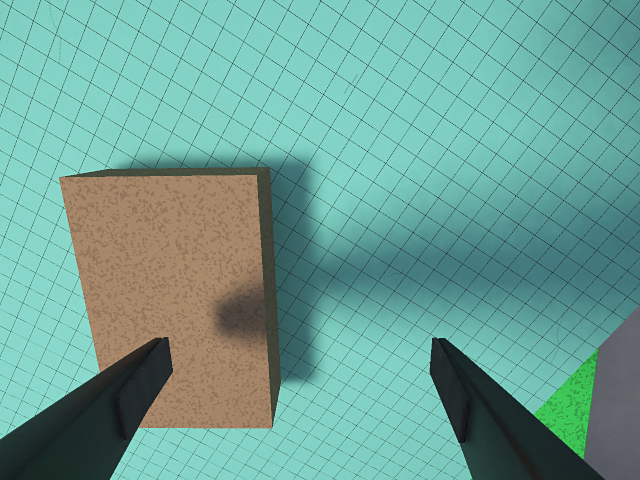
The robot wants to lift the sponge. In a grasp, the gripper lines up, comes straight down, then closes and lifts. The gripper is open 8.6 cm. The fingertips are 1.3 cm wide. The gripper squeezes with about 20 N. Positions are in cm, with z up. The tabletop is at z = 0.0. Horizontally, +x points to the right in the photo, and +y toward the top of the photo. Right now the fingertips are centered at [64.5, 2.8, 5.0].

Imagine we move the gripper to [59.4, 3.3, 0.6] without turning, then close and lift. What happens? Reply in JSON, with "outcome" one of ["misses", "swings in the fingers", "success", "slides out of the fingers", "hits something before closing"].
{"outcome": "success"}
